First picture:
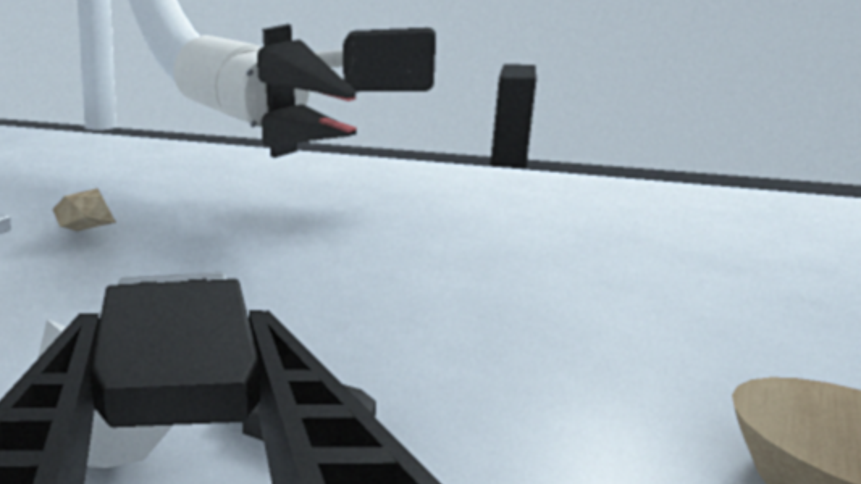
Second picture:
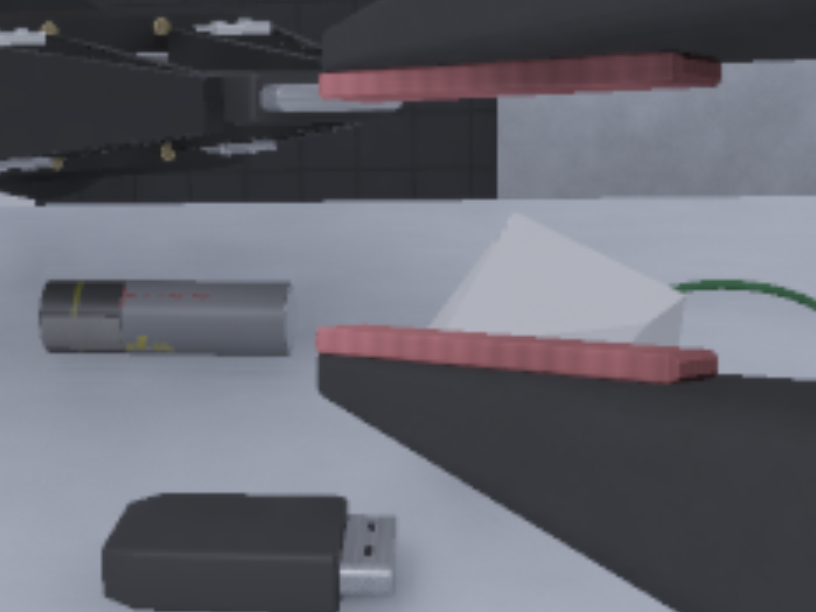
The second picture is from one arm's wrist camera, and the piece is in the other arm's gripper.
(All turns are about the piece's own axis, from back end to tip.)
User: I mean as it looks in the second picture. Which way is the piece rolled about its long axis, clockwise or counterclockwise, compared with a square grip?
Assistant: Clockwise

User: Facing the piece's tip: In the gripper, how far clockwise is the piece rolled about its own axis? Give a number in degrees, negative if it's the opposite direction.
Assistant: 2

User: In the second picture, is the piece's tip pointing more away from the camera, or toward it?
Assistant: Toward

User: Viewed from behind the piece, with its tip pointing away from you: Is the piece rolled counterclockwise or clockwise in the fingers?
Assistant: Counterclockwise
